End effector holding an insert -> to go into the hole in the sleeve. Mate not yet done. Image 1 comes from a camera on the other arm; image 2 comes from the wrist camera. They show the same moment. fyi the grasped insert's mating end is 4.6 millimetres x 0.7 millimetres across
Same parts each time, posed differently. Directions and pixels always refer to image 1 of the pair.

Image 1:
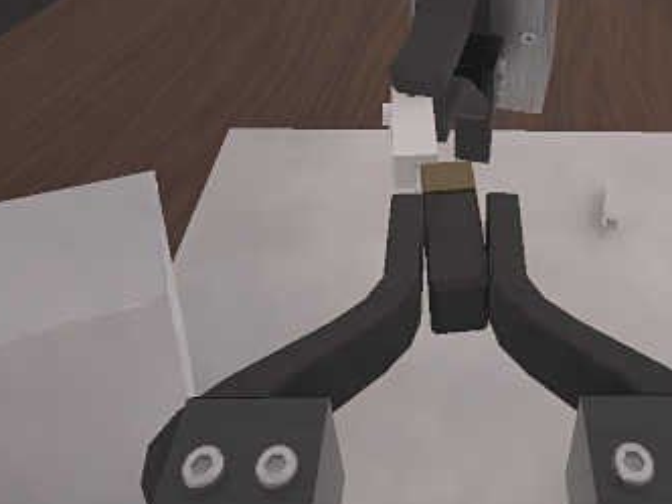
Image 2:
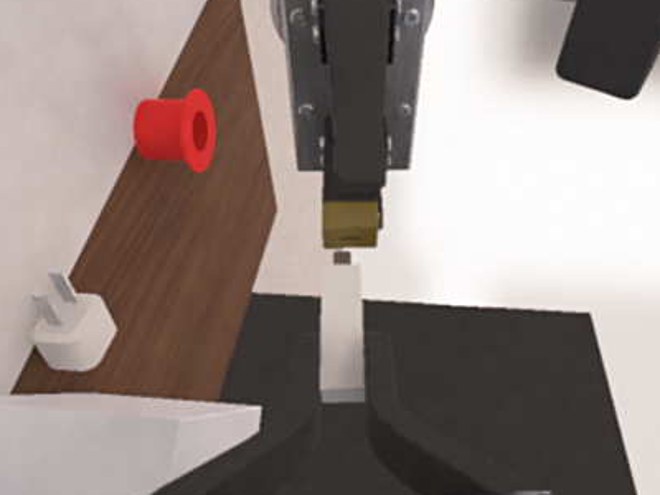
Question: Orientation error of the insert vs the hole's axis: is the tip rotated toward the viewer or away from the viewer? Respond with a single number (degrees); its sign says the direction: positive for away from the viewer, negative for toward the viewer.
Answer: 0.0
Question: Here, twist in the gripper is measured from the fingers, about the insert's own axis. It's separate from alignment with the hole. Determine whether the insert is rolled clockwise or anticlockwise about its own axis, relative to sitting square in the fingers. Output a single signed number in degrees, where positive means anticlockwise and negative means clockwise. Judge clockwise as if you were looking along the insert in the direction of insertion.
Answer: 2.1
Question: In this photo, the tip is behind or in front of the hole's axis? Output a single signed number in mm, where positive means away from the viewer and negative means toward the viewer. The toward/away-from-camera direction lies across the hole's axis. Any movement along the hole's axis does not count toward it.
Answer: 1.8
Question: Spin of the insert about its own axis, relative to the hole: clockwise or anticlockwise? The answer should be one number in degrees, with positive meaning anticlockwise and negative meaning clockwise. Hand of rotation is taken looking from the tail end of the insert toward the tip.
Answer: 1.5
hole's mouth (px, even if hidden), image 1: (446, 186)

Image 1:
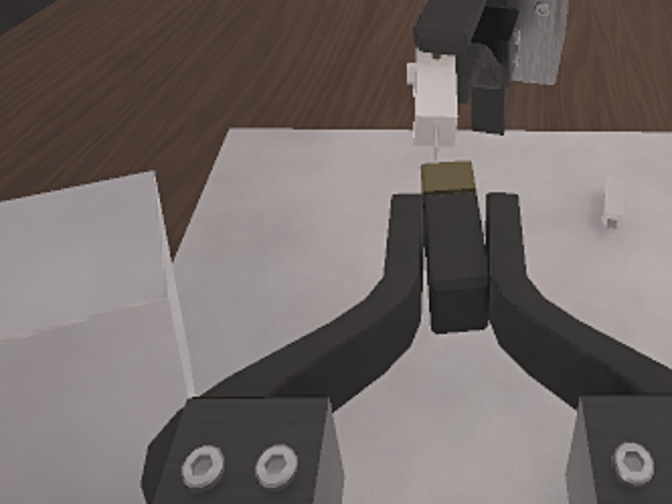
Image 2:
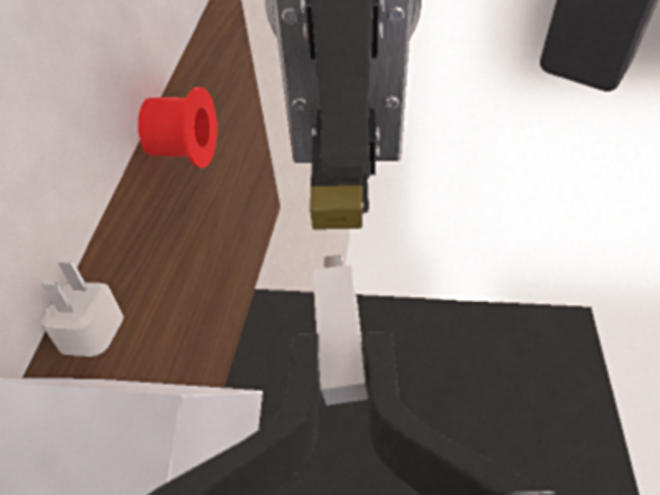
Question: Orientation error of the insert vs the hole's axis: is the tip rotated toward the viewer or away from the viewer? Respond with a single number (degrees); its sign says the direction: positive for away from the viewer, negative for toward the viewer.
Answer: 4.5
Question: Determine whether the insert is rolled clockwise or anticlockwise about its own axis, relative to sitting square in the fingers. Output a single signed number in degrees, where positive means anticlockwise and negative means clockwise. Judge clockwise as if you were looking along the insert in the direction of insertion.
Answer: 6.2
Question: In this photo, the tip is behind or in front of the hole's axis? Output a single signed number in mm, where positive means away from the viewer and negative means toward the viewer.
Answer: 1.0
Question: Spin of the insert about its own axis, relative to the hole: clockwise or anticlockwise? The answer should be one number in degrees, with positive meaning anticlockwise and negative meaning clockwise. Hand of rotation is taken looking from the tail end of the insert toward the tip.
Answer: 4.7
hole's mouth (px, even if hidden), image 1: (446, 186)

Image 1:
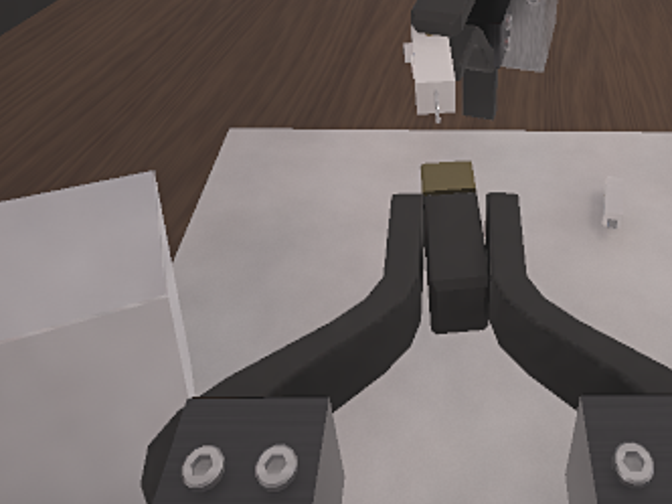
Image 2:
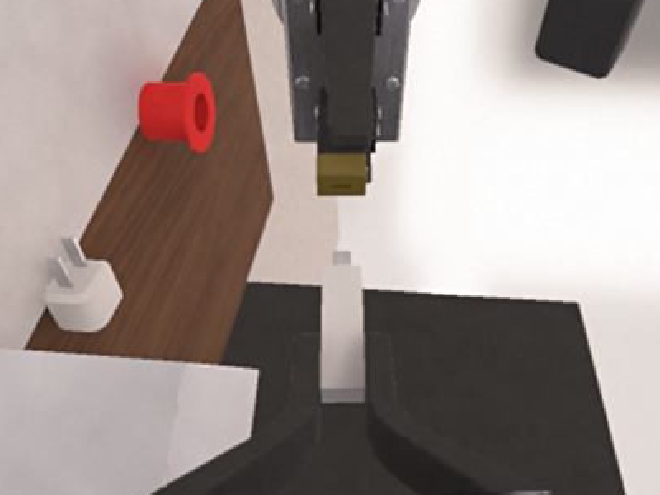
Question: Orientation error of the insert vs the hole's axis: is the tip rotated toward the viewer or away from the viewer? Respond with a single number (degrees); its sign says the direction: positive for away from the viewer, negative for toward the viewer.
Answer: 0.0
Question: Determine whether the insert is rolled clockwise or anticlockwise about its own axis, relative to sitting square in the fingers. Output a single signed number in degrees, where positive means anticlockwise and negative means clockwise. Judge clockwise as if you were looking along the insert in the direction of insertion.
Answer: 0.0
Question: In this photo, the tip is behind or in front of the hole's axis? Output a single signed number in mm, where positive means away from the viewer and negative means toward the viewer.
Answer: 0.0
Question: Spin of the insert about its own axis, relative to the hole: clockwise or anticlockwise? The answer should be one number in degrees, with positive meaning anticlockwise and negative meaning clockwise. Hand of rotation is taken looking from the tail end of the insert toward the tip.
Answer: 0.0
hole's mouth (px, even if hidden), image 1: (446, 186)
